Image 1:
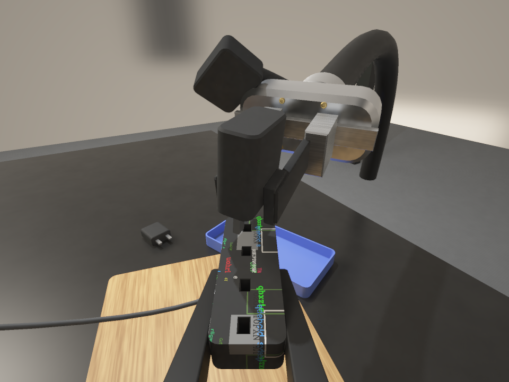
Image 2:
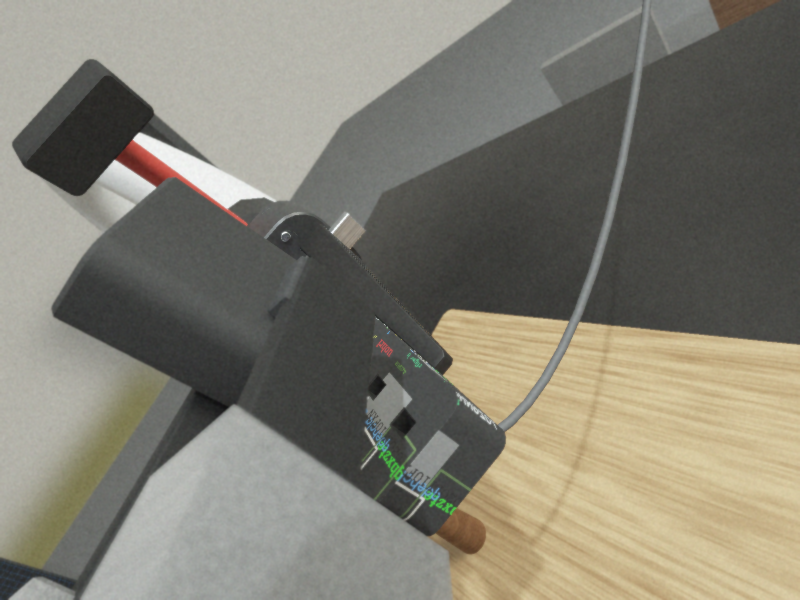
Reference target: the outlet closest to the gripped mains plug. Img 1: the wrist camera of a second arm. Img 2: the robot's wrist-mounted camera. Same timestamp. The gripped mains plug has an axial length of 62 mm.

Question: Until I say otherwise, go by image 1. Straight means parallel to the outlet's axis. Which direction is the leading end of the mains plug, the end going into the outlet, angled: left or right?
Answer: left

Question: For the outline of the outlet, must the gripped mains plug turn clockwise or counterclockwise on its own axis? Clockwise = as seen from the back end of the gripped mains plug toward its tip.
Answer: Counterclockwise

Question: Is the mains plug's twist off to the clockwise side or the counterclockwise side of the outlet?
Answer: clockwise

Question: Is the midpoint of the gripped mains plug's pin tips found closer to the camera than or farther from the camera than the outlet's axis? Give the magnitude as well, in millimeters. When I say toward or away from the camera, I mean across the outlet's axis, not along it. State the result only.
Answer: 0 mm

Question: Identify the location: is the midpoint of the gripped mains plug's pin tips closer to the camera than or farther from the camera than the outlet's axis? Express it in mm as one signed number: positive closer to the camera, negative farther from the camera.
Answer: 0

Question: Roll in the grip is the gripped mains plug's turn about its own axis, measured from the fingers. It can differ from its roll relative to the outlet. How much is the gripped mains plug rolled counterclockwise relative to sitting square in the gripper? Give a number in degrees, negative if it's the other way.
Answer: 0

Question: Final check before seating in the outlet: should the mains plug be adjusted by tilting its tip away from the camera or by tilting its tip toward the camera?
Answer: It should be adjusted by tilting its tip 3° toward the camera.

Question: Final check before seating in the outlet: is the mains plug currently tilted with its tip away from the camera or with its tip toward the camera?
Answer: It is tilted with its tip 3° away from the camera.
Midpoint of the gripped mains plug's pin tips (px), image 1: [246, 220]
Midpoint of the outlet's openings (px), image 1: [246, 238]
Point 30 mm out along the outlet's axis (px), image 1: [246, 198]
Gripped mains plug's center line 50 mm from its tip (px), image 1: [253, 142]
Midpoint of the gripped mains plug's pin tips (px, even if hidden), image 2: [350, 376]
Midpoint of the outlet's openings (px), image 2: [387, 403]
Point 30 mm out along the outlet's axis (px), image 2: [304, 343]
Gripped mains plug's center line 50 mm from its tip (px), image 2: [172, 268]
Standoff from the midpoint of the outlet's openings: 14 mm
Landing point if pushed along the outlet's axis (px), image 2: [388, 403]
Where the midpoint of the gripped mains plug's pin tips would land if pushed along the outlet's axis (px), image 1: [246, 238]

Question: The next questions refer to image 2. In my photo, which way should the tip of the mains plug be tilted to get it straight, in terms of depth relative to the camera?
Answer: Away from the camera

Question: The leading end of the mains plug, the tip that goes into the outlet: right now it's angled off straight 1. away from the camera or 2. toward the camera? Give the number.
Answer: 2

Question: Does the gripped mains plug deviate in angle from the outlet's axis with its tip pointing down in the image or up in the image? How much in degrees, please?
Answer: Up, 4 deg

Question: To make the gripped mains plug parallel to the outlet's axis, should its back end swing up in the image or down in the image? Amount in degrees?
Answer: Up, 4 deg
